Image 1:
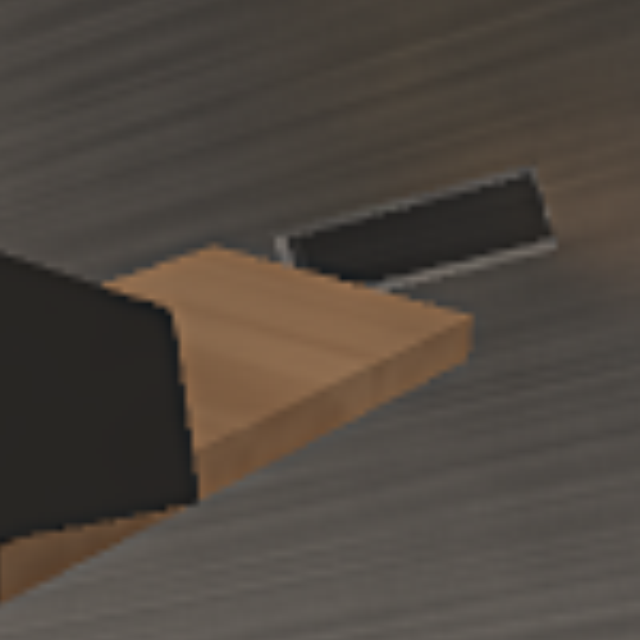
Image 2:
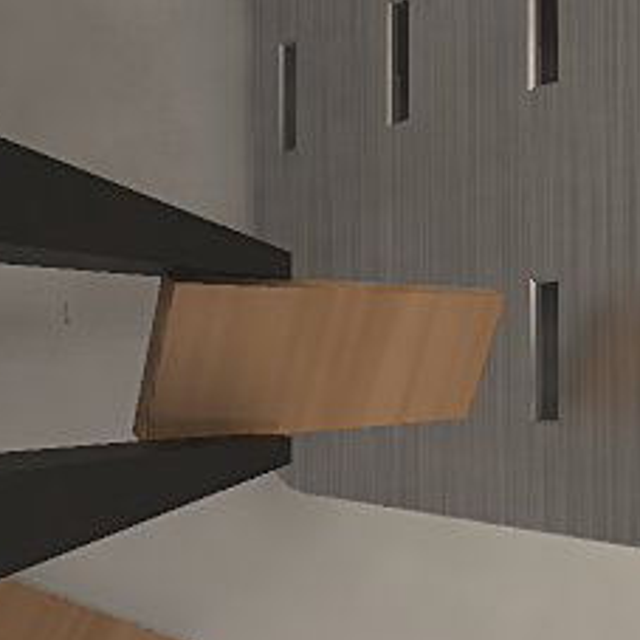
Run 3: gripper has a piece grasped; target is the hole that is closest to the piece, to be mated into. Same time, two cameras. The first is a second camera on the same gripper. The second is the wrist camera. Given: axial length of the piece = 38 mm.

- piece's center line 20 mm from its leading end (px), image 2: [330, 357]

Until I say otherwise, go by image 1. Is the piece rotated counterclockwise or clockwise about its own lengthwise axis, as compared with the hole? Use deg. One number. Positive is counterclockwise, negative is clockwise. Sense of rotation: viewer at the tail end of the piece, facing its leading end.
-26
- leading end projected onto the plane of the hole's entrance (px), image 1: [426, 271]
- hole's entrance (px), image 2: [544, 350]
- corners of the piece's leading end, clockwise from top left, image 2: [492, 288], [505, 296], [467, 417], [455, 408]
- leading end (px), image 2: [479, 354]

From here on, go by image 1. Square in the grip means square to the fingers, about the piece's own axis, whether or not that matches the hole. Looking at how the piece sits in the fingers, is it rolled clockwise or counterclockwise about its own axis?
clockwise
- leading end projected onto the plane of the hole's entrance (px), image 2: [532, 354]
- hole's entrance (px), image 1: [411, 240]
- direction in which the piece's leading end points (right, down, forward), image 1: [0.32, -0.28, 0.90]
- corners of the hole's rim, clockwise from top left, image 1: [281, 240], [529, 174], [548, 241], [301, 303]
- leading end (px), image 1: [341, 301]
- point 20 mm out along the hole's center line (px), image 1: [203, 307]
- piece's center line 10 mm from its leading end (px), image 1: [236, 345]
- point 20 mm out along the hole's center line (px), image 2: [417, 350]

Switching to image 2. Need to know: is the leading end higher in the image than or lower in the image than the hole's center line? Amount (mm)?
0 mm
